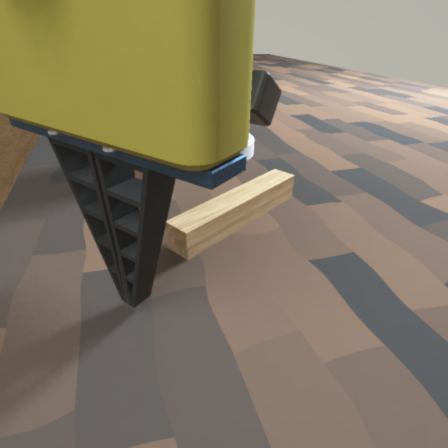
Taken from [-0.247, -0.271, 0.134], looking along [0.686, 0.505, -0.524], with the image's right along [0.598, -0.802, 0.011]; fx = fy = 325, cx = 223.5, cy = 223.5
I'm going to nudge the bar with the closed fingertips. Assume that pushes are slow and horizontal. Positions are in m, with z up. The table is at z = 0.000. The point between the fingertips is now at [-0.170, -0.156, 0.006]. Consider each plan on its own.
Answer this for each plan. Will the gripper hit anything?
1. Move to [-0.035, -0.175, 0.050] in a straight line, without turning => No.
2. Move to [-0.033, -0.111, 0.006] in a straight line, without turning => Yes.
